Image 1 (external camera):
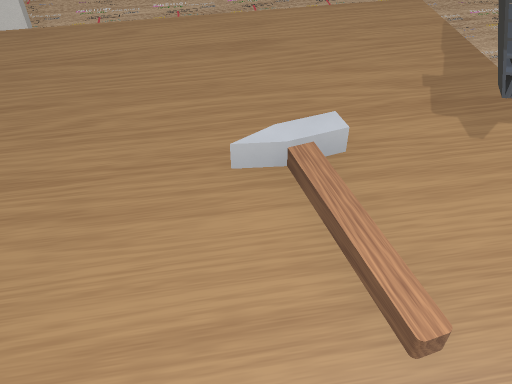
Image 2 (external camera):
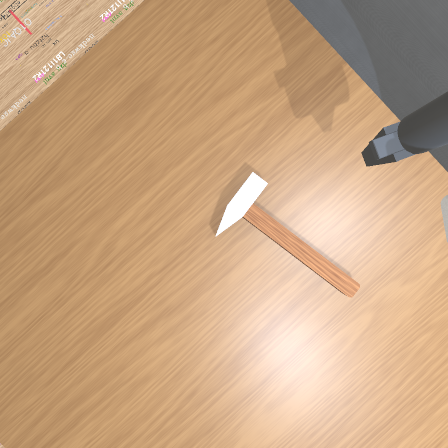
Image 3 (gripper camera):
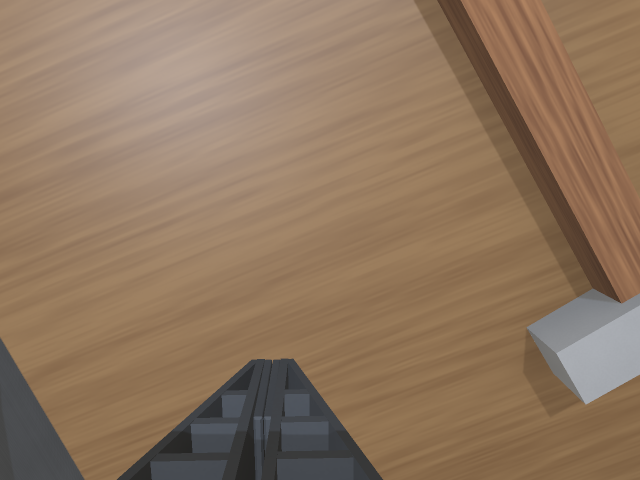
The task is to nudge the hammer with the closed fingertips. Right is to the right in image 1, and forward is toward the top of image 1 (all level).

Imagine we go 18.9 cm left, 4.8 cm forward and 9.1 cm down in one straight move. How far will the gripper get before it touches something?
About 13.8 cm
